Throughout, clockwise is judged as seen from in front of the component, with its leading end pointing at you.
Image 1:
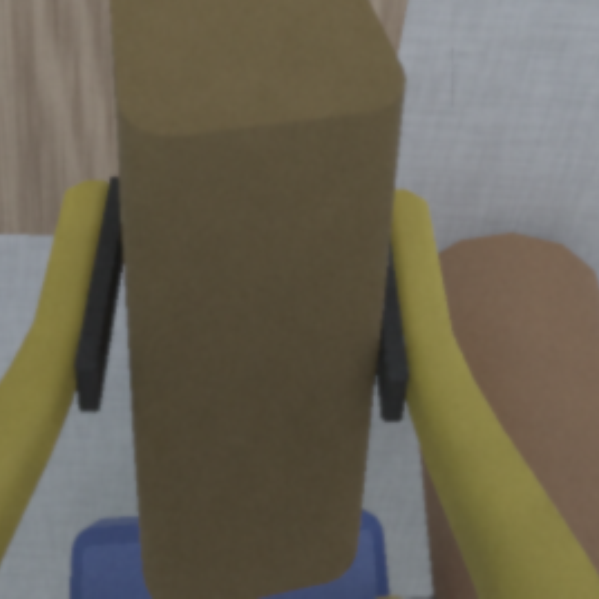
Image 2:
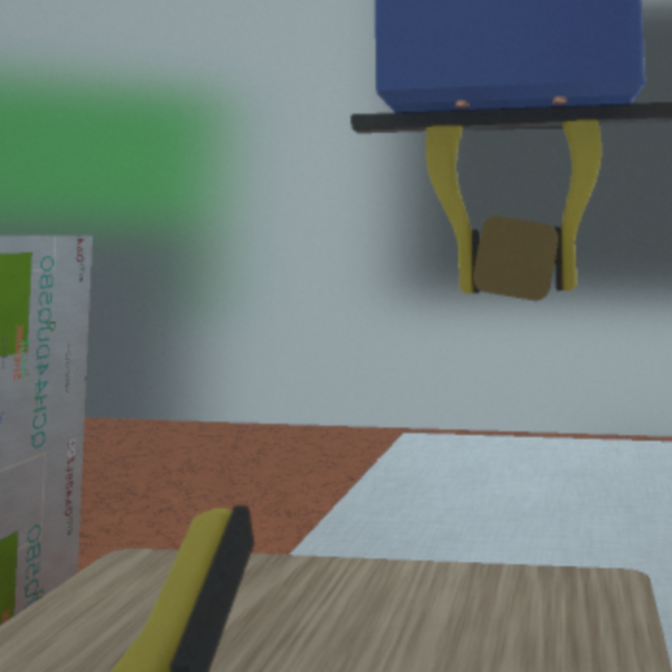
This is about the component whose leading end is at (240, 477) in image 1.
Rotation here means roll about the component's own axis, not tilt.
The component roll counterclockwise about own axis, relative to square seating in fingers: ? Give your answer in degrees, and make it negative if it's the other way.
-12
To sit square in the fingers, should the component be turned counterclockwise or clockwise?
counterclockwise
